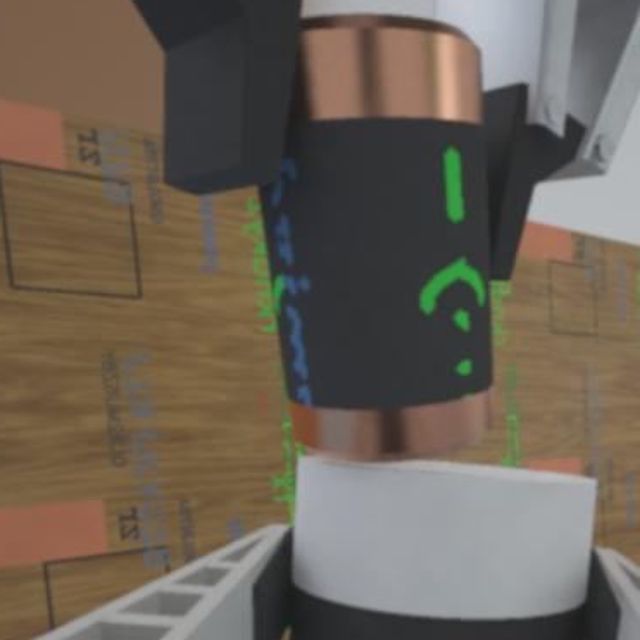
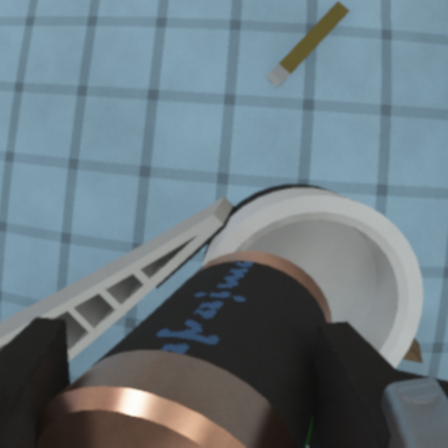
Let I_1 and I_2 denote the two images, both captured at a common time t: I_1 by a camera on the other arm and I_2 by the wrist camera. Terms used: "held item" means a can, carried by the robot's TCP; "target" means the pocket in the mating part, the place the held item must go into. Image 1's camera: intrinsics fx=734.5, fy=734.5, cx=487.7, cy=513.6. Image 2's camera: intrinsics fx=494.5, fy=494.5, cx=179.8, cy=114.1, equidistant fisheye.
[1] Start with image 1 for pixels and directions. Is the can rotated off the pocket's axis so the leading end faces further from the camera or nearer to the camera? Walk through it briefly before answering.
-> If it were straight, the can would be seen about 90° from end-on
It's seen about 75° from end-on
Its tail end leans 90 - 75 = 15° nearer to the camera, so its leading end points further from the camera
=> Further
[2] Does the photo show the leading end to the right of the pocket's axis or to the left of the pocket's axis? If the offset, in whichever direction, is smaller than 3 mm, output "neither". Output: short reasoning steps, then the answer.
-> Leading end at (395, 436), pocket at (449, 468)
Gap along the axis ≈ 5.2 mm
Pushed straight in, it lands at (393, 466)
Its miss has a component of 55.4 px to the left
Scale that way ≈ 5.55 px/mm
Offset = 55.4 / 5.55 = 10.0 mm
=> Left
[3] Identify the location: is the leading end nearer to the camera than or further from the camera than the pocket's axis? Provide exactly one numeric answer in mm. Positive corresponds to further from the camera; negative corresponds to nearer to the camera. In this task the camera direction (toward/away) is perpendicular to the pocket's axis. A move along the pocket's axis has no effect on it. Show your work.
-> Image 1: leading end at (395, 436), pocket at (449, 468)
Image 2: leading end at (255, 321), pocket at (312, 312)
Let g be the gap along the axis, d the offset away from image 1's camera, and s the offset to the right in image 1
s ≈ -10.0 mm
In image 1 it looks 4.7 mm out along the axis: 1.0 g + 0.04 d = 4.7
In image 2 it looks -12.2 mm across the axis (right is positive): 0.95 d + 0.32 s = -12.2
Solving: g = 5.1 mm, d = -9.5 mm
=> -9.5
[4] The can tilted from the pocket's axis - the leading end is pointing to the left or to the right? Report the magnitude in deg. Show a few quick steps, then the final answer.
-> Leading end at (395, 436)
50 mm back along its center line: (367, 109)
If it were straight, that would be at (416, 134)
The difference has a component of 44.4 px to the left
At about 6.44 px/mm, that's 44.4 / 6.44 = 6.9 mm
Its tail end leans asin(6.9 / 50) = 8° that way, so its leading end points to the right
=> Right, 8°
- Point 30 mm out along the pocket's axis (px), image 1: (461, 305)
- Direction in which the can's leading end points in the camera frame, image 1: [0.04, 0.93, 0.37]
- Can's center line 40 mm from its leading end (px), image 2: (192, 426)
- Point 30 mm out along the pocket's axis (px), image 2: (340, 365)
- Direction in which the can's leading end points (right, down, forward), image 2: [0.36, -0.03, 0.93]
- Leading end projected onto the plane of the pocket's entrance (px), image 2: (253, 313)
